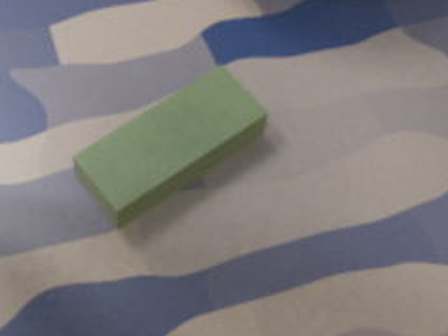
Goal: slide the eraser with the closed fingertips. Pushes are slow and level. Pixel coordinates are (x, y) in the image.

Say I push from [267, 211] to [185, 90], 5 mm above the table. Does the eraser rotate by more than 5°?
Yes
